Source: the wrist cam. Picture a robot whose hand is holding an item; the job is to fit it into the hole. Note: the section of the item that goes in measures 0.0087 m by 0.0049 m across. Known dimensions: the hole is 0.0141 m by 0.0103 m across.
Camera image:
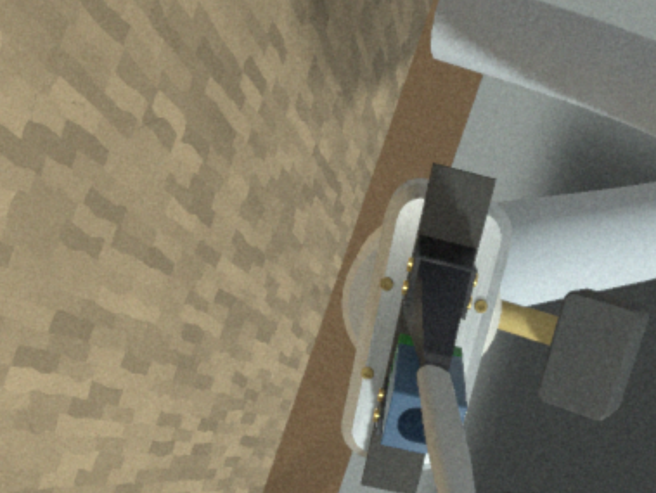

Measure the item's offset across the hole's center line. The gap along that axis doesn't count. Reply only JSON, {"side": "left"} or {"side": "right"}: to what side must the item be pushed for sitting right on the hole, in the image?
{"side": "left"}
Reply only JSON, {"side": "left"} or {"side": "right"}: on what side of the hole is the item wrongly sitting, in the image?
{"side": "right"}
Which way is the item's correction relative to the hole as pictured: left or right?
Left
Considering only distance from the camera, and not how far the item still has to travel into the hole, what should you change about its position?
Move it farther from the camera
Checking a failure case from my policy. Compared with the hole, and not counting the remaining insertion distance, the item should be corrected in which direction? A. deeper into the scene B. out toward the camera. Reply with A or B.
A
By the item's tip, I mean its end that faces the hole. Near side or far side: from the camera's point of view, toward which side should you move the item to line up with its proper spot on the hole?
Far side
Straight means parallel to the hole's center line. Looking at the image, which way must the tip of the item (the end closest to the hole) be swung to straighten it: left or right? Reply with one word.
right
